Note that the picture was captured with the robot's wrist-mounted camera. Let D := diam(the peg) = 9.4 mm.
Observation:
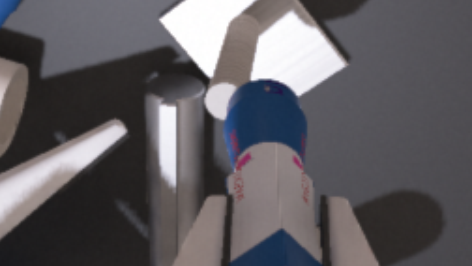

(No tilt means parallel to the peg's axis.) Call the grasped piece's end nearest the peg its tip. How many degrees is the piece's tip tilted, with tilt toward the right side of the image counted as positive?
-6.2°
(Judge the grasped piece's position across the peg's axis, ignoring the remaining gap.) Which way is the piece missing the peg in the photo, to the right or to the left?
It's missing it to the right.
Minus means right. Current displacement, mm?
-9.0 mm
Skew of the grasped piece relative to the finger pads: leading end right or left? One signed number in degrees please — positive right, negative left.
-3.4
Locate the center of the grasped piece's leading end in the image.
[264, 111]
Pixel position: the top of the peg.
[225, 101]
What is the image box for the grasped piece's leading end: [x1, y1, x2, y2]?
[226, 77, 301, 143]
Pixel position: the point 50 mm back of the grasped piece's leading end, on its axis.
[275, 252]
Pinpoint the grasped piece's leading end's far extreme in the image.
[257, 143]
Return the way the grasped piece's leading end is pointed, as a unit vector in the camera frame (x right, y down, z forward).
[-0.05, -0.46, 0.89]
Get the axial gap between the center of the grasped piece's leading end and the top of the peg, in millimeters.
1.6 mm
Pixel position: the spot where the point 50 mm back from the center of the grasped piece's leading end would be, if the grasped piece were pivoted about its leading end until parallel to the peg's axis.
[243, 251]
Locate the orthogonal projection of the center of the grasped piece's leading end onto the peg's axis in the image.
[224, 105]
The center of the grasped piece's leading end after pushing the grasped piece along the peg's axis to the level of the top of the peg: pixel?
[264, 108]
